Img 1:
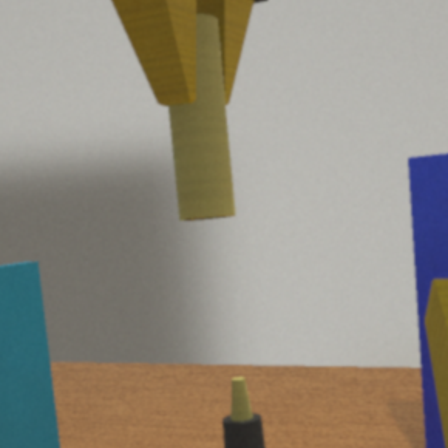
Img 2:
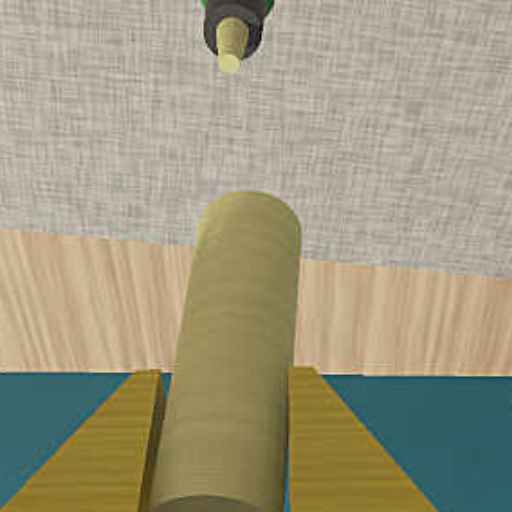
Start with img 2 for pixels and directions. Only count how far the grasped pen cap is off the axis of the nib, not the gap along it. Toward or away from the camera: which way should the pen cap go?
Toward the camera
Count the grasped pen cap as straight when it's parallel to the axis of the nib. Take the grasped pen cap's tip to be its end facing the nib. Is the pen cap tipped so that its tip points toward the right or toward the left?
Its tip points toward the right.
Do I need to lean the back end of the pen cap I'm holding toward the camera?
Yes.
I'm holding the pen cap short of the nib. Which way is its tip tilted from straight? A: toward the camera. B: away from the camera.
A
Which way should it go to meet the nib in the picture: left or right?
Left
